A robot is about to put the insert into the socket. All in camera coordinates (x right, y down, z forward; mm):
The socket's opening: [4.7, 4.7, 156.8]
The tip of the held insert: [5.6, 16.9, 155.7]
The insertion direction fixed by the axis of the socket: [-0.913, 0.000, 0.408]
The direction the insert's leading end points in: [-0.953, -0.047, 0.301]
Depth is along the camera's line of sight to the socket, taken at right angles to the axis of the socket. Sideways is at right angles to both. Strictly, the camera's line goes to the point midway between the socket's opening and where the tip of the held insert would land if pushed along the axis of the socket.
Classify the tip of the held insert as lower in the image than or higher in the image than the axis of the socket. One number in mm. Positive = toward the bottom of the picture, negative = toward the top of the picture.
12.3
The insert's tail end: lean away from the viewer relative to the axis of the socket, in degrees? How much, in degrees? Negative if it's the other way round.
6.7
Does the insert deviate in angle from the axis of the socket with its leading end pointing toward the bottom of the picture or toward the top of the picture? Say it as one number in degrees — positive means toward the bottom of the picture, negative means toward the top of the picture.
-2.2
